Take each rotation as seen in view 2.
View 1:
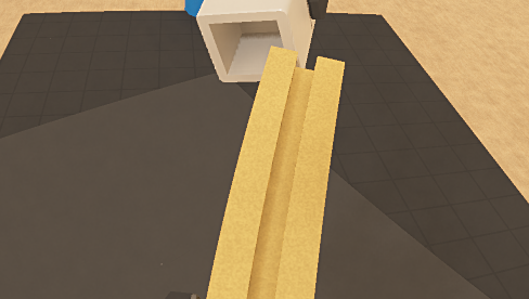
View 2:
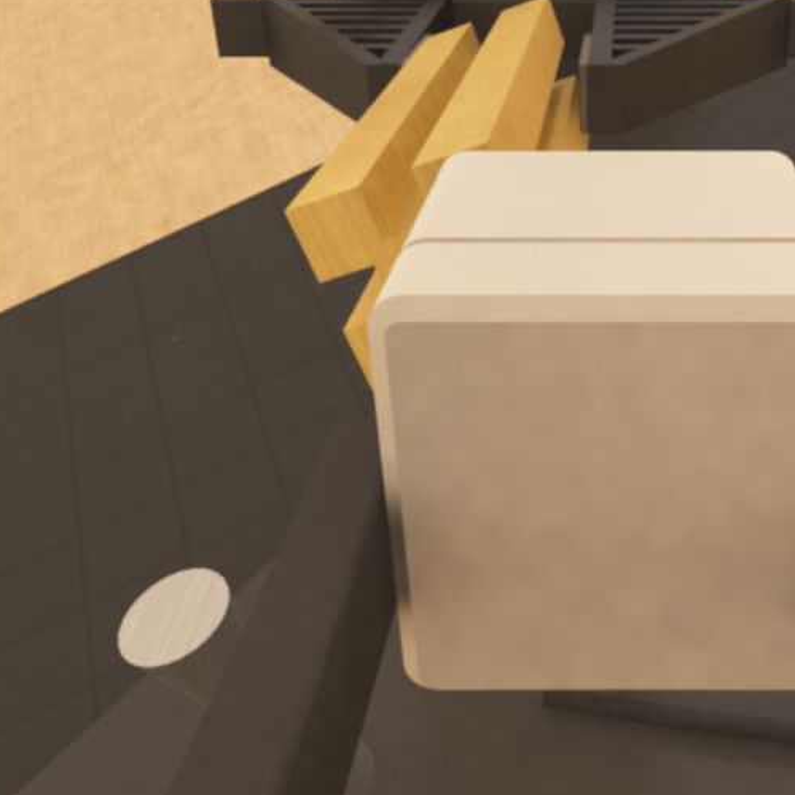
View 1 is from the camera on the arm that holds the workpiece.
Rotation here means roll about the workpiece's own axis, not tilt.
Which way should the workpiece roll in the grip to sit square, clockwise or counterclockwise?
Clockwise
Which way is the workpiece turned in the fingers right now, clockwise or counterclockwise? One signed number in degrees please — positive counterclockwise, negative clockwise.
+19
